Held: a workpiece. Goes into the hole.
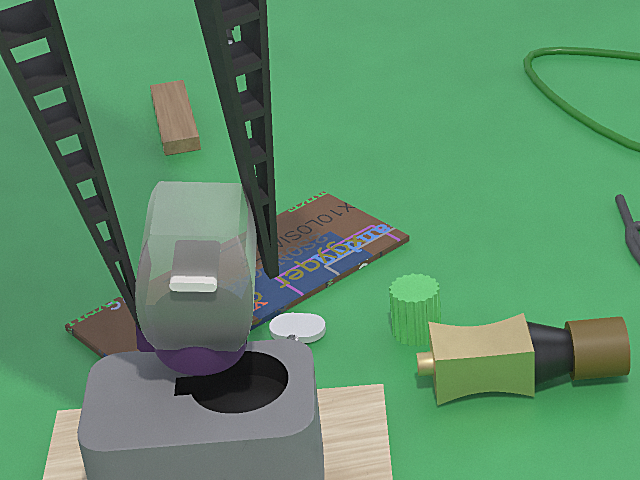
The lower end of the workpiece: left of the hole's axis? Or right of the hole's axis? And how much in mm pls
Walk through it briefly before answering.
Leading end at (200, 345), hole at (239, 381)
Gap along the axis ≈ 7.0 mm
Pushed straight in, it lands at (203, 363)
Its miss has a component of 32.8 px left
Scale that way ≈ 3.26 px/mm
Offset = 32.8 / 3.26 = 10.1 mm
Answer: 10.1 mm left
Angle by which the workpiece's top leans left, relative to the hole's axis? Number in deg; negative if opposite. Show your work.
Leading end at (200, 345)
50 mm back along its center line: (197, 214)
If it were straight, that would be at (177, 207)
The difference has a component of 18.8 px right
At about 3.49 px/mm, that's 18.8 / 3.49 = 5.4 mm
Its top leans asin(5.4 / 50) = 6° that way, so its leading end points left
Answer: -6
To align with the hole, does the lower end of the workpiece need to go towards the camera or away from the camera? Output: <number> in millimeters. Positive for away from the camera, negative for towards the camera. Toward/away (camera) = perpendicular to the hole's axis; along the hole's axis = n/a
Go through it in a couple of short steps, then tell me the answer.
Leading end at (200, 345), hole at (239, 381)
Gap along the axis ≈ 7.0 mm
Pushed straight in, it lands at (203, 363)
Its miss has a component of 23.8 px away from the camera
Scale that way ≈ 1.98 px/mm
Offset = 23.8 / 1.98 = 12.0 mm
Answer: -12.0
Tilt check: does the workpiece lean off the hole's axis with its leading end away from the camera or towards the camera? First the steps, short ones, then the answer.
If it were straight, the workpiece would be seen about 54° from end-on
It's seen about 49° from end-on
Its top leans 54 - 49 = 5° towards the camera, so its leading end points away from the camera
Answer: Away
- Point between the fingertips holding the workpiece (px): (207, 299)
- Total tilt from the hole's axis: 8°
